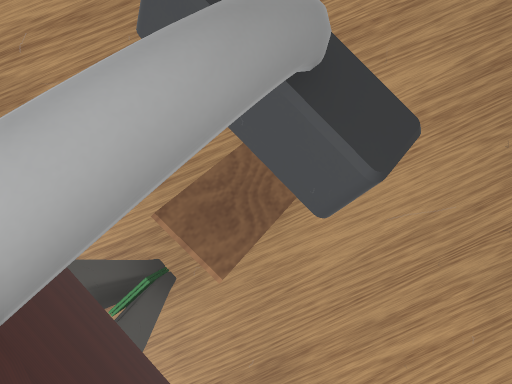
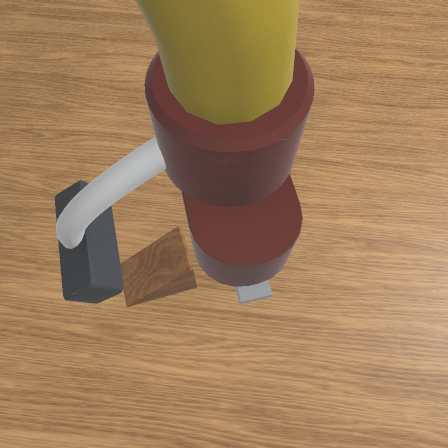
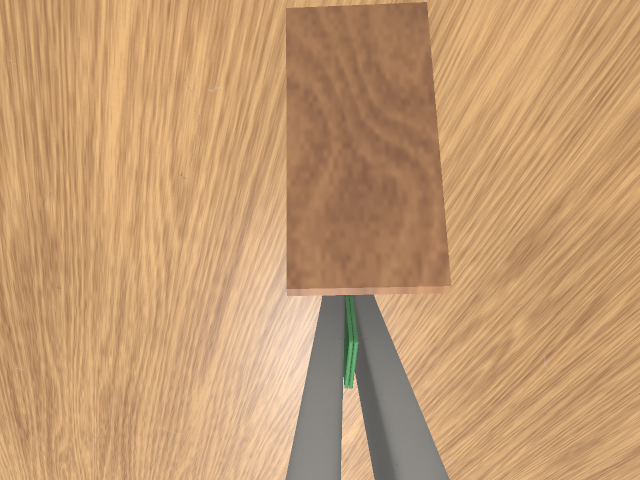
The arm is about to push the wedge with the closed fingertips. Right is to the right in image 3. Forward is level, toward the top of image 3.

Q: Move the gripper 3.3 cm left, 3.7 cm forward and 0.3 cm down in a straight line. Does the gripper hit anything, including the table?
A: Yes
